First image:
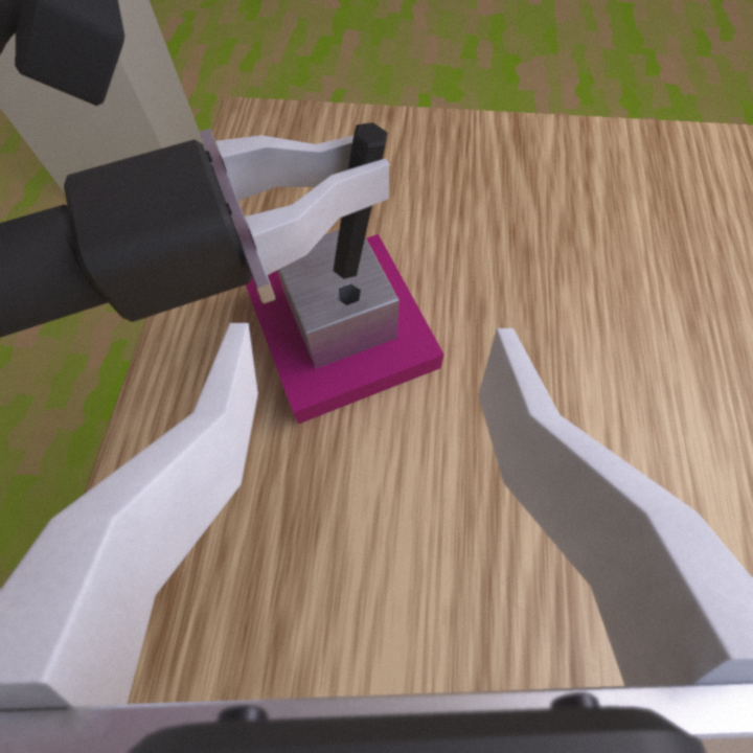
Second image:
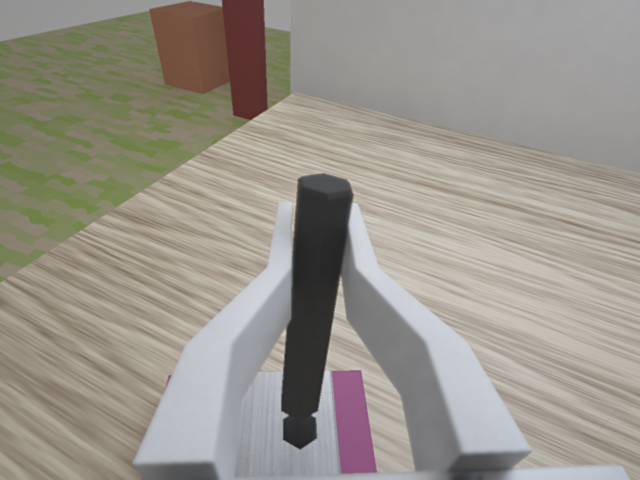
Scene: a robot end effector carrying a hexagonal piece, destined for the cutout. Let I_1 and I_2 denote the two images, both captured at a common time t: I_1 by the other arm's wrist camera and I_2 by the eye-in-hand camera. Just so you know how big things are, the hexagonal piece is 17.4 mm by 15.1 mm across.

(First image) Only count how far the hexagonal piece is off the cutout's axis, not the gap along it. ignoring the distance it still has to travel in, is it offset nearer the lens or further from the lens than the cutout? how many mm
further from the lens, 0.8 mm
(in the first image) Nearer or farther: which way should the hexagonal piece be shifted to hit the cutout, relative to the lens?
Nearer
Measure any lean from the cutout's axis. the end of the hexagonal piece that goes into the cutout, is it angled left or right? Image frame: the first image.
left
